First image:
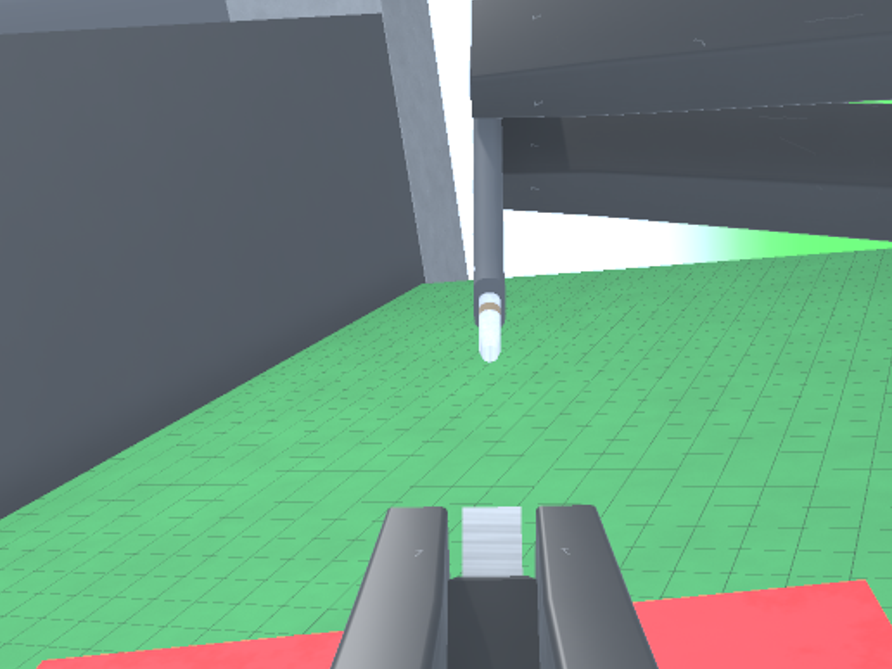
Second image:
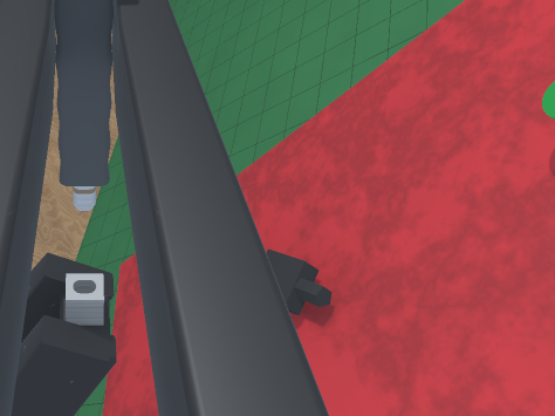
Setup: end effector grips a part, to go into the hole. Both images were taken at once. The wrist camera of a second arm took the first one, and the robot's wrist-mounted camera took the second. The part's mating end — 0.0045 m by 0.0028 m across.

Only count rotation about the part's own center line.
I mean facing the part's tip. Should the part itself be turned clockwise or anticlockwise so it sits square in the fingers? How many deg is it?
0°

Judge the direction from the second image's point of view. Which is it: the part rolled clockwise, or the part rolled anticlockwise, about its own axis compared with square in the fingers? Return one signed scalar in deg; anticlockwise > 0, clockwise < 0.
0

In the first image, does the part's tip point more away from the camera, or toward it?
Toward
